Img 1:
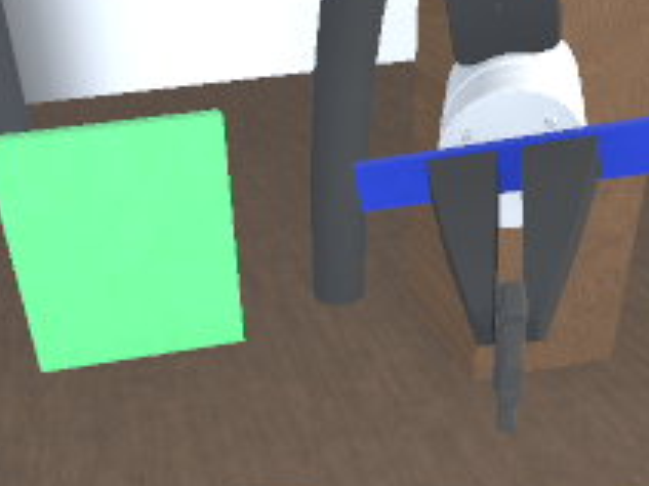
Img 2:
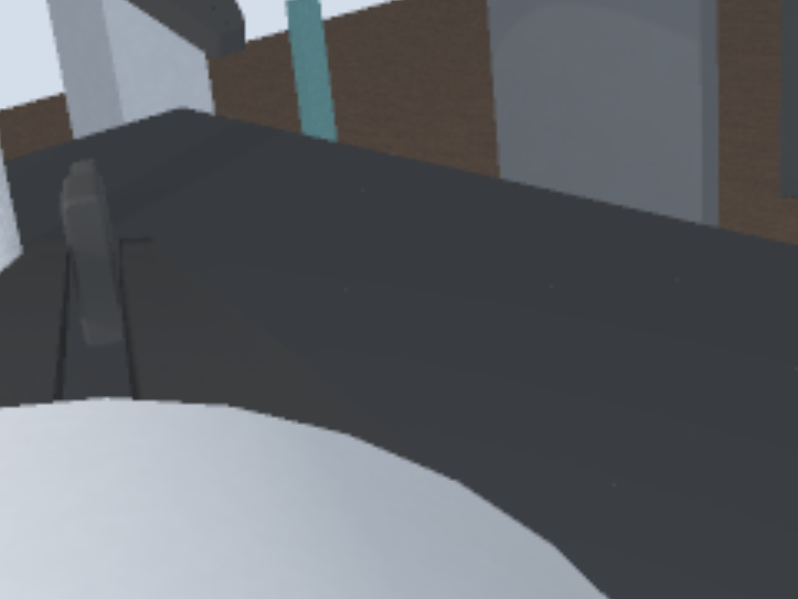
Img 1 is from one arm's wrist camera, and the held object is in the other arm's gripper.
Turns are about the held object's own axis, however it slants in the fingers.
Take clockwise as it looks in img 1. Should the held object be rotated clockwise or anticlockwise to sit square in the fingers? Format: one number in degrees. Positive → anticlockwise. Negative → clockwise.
9

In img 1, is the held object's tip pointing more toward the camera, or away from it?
Toward

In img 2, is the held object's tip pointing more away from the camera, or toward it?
Away

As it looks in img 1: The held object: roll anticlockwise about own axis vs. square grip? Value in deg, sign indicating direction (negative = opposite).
-9

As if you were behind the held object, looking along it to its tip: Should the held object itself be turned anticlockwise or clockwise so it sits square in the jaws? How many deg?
9° clockwise
